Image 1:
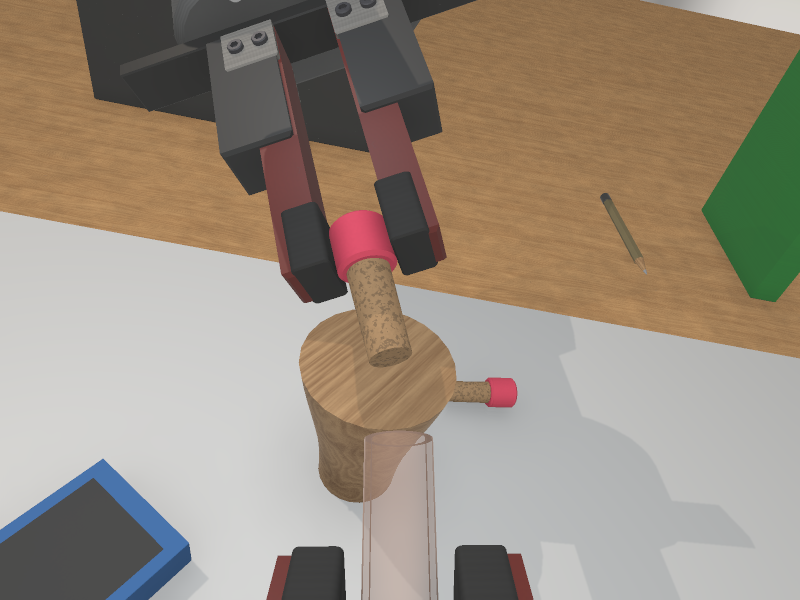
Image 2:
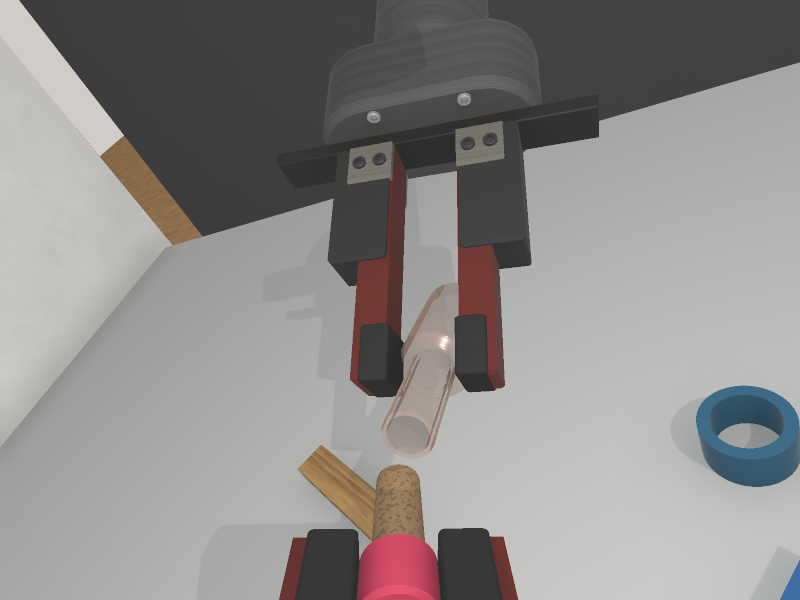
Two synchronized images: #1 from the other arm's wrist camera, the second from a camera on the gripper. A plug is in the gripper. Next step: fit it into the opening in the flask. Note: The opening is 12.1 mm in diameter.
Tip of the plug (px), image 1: (390, 357)
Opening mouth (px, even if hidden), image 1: (398, 439)
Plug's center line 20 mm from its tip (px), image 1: (372, 286)
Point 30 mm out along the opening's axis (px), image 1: (397, 315)
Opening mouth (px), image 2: (407, 435)
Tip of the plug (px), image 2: (398, 482)
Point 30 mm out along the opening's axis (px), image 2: (379, 509)
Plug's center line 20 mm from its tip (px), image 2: (398, 544)
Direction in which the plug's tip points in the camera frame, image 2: [-0.01, -0.35, 0.94]
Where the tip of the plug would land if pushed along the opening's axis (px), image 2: (414, 437)
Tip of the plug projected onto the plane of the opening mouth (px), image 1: (390, 440)
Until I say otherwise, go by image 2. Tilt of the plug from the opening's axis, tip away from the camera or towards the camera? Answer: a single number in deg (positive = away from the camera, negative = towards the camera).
4
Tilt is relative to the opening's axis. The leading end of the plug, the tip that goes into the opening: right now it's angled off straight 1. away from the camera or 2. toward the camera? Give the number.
1
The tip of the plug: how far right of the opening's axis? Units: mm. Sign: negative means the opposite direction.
2
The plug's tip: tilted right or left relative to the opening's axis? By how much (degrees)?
13° left
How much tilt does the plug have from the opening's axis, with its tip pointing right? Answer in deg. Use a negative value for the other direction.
-13
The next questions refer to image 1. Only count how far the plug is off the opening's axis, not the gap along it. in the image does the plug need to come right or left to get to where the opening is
right
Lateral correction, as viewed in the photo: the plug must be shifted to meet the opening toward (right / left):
Right
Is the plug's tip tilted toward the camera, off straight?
Yes.
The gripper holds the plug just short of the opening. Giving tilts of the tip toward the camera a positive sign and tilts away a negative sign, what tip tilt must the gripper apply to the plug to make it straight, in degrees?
-2°
